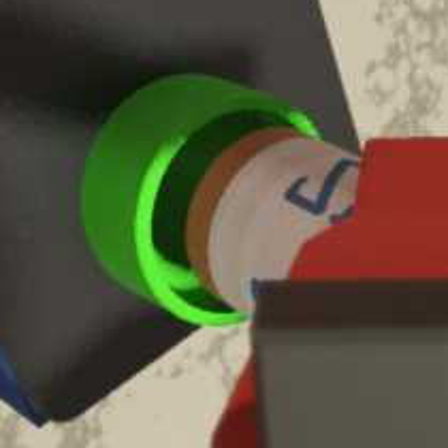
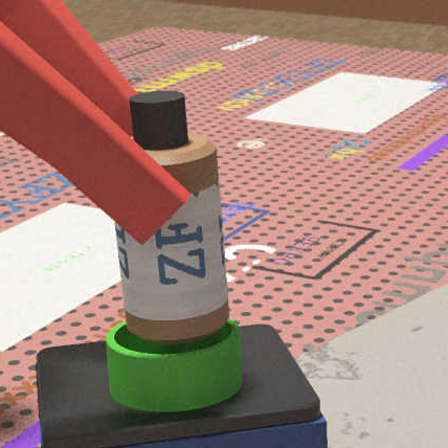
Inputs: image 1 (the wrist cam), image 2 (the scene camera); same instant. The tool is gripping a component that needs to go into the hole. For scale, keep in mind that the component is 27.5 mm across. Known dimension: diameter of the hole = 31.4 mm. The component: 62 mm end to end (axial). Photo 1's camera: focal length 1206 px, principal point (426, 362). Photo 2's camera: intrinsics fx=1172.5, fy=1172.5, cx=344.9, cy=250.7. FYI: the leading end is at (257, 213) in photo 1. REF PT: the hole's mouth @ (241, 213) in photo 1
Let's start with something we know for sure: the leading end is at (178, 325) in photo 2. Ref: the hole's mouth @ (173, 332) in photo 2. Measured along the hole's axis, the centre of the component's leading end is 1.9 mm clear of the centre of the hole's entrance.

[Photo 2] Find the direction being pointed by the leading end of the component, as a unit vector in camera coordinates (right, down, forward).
[0.04, 0.94, 0.35]

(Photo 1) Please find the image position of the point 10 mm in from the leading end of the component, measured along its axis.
(298, 236)

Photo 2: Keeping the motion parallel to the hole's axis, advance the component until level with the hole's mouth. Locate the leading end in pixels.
(179, 332)

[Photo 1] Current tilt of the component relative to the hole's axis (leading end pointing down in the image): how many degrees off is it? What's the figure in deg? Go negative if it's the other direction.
-3.6

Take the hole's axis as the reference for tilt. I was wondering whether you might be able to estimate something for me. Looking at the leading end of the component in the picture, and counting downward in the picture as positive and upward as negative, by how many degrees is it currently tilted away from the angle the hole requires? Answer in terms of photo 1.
-3.6°

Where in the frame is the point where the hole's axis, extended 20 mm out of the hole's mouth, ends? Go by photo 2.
(168, 261)

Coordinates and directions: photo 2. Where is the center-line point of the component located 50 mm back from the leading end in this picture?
(161, 144)

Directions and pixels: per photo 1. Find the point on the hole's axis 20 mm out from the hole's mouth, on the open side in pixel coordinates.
(328, 252)

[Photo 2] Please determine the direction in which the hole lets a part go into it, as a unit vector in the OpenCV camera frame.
[0.02, 0.96, 0.29]

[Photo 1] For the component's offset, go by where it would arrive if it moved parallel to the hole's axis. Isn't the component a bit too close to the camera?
No

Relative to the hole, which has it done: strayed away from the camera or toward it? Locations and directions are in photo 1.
away

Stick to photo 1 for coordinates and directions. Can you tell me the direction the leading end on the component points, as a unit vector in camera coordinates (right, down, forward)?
[-0.68, -0.40, 0.61]

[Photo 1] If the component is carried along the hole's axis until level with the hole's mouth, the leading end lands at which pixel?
(249, 209)
